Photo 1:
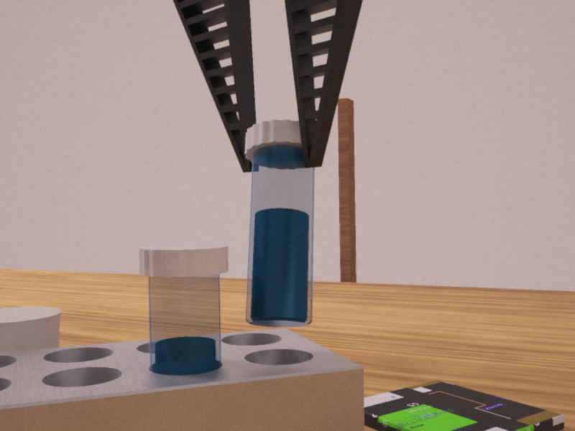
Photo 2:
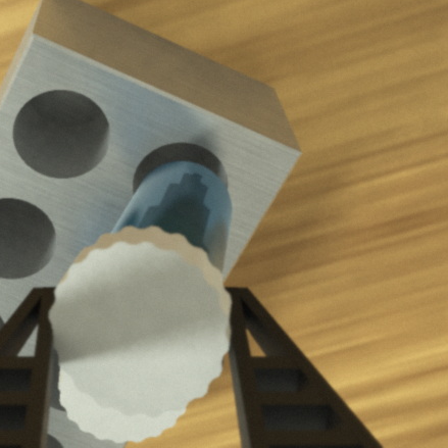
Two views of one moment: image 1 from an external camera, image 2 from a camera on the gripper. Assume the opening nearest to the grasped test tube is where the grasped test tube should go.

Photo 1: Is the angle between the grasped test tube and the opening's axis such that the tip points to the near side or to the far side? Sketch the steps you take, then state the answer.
If it were straight, the grasped test tube would be seen about 80° from end-on
It's seen about 96° from end-on
Its back end leans 96 - 80 = 16° to the far side, so its tip points to the near side
Answer: Near side
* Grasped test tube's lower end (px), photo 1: (278, 324)
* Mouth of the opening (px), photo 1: (278, 356)
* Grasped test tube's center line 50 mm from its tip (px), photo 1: (282, 189)
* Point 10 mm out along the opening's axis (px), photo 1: (278, 328)
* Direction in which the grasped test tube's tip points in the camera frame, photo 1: [-0.03, 0.96, -0.27]
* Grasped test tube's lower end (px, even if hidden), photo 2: (183, 208)
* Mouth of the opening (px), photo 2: (180, 185)
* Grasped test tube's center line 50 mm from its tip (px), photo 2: (155, 281)
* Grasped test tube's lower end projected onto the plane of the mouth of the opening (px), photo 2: (180, 185)
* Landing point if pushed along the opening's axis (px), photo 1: (279, 356)
